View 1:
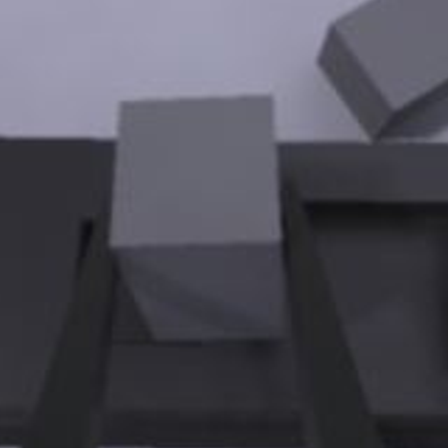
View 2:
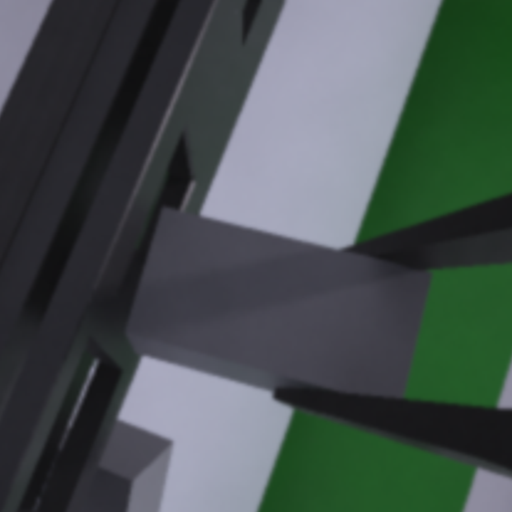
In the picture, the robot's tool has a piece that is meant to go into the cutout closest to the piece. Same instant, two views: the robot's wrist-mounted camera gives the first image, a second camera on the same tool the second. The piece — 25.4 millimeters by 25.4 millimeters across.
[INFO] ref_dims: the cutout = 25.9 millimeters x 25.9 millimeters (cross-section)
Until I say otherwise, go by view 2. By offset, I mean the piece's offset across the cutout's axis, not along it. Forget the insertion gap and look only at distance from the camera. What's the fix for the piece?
Move it away from the camera.
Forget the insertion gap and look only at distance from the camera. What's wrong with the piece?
Too close to the camera.
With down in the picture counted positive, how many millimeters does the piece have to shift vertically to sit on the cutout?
-16.1 mm
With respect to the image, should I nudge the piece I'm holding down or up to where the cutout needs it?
up
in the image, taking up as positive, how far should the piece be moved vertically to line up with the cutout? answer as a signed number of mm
+16.1 mm
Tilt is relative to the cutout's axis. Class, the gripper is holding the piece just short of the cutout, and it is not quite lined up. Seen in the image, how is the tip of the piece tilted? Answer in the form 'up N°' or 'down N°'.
down 4°
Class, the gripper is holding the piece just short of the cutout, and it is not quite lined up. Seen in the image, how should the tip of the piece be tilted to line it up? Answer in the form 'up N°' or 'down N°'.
up 4°
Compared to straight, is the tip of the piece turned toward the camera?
Yes
